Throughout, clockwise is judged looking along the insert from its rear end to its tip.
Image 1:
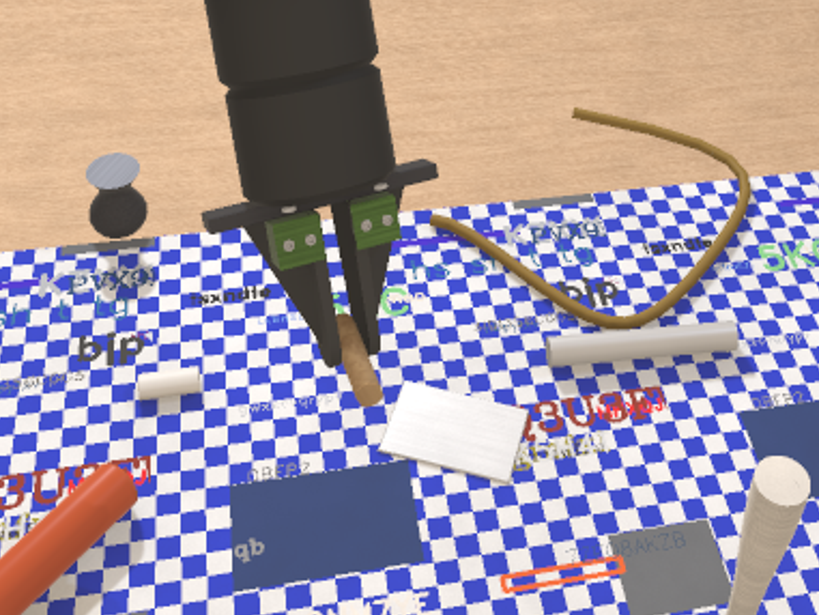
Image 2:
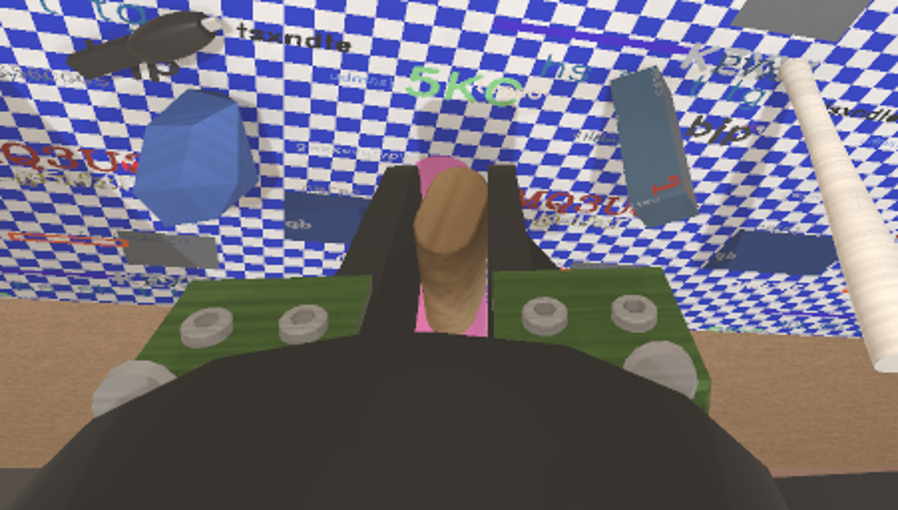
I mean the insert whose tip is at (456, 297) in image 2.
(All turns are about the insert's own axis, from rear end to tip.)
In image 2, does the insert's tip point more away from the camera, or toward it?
Away
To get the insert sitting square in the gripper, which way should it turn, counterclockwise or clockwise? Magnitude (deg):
Counterclockwise, 20 deg
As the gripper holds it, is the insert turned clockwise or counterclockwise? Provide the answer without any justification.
Clockwise
